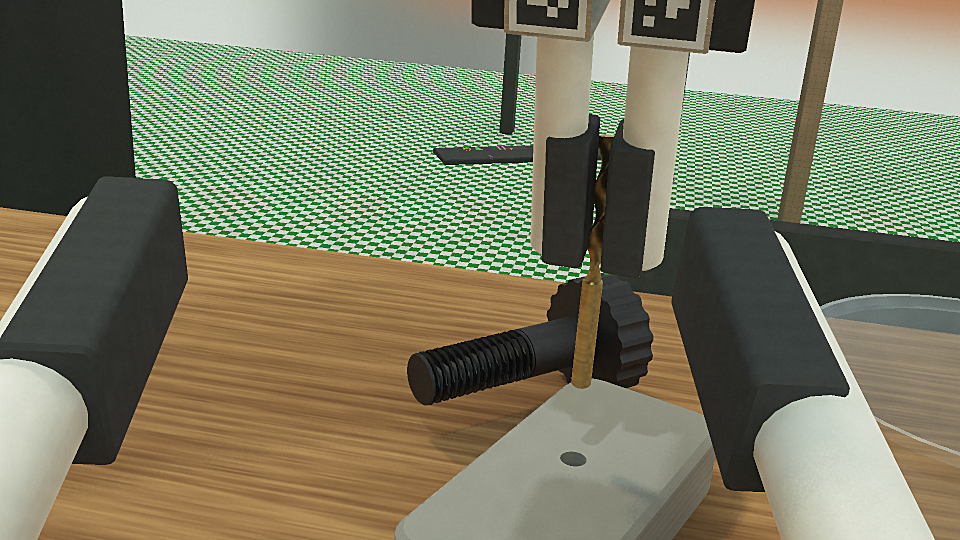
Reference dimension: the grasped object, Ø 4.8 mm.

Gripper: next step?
It's lined up and straight, so push it straight in.
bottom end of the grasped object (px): [580, 384]
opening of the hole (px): [573, 458]
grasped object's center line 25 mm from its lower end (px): [591, 292]
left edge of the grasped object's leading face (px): [572, 383]
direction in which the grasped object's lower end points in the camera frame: [-0.06, 0.92, 0.39]
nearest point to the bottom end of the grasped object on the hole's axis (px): [581, 385]
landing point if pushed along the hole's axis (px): [572, 457]
